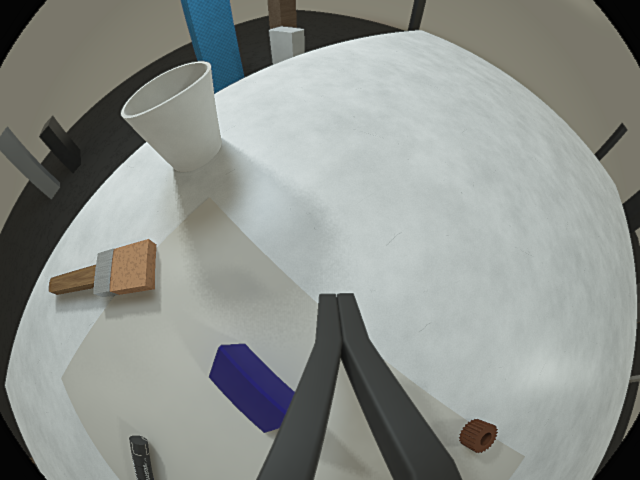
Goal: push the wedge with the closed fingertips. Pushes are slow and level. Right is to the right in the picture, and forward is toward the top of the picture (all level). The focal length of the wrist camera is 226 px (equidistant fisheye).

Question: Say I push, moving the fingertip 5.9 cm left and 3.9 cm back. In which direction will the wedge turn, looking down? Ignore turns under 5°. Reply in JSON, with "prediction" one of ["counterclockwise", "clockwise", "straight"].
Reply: {"prediction": "counterclockwise"}

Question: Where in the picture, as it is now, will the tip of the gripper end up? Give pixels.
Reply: (220, 374)

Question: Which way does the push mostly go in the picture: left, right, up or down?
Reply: left

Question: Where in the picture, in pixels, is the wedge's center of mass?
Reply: (253, 388)
